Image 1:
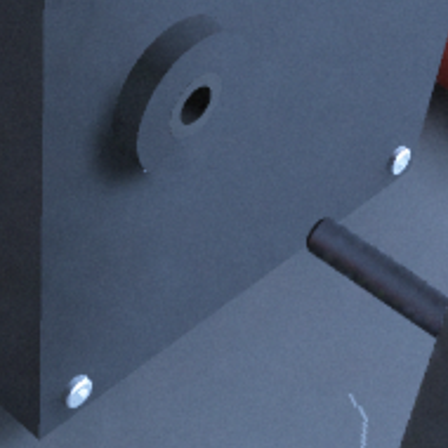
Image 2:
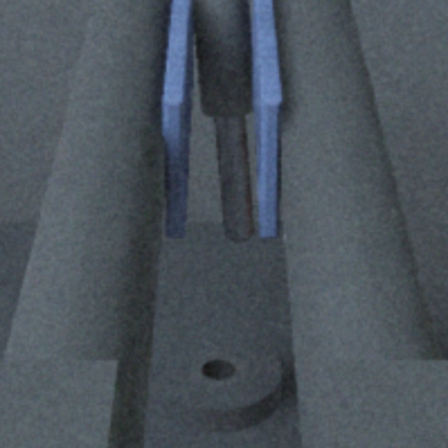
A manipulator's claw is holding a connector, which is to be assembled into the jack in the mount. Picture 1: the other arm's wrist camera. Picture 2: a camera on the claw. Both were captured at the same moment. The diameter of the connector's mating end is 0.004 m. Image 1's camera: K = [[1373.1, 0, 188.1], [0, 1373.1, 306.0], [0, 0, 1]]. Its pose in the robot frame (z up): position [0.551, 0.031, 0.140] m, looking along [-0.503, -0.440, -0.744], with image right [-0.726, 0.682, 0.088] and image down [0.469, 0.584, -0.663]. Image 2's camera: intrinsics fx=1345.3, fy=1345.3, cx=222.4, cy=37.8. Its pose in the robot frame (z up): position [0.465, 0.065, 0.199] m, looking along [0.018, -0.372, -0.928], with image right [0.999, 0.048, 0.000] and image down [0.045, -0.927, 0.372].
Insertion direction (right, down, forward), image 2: [0.00, 0.93, 0.37]
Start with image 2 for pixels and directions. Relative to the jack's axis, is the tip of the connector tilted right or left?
Right
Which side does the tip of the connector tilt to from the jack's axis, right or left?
Right
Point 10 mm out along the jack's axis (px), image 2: [218, 305]
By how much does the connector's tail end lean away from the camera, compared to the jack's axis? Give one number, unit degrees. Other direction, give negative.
3.2
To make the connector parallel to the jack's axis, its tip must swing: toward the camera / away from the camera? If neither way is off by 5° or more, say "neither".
neither
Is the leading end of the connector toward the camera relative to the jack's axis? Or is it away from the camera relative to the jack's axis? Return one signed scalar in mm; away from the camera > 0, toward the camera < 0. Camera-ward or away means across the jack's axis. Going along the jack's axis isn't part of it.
2
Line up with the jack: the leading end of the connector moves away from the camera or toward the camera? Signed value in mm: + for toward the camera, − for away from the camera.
2
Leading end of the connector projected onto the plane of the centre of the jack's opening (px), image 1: [175, 131]
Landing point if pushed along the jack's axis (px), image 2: [239, 360]
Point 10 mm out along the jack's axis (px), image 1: [266, 154]
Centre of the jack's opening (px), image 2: [218, 369]
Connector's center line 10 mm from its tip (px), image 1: [397, 287]
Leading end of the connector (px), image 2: [239, 236]
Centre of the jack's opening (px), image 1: [195, 105]
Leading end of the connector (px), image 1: [315, 230]
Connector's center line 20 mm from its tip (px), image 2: [227, 93]
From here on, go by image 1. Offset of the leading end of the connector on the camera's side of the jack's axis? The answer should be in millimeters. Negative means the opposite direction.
0
